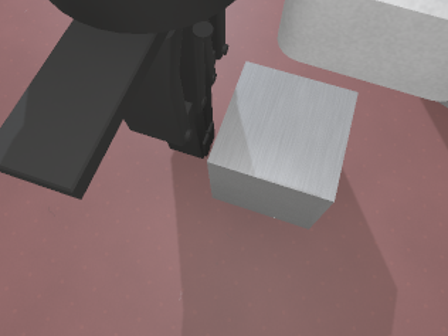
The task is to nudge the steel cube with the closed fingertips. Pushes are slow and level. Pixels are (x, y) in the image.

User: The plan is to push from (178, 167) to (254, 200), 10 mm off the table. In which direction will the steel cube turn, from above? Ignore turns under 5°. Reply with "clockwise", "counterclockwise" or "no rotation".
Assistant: counterclockwise
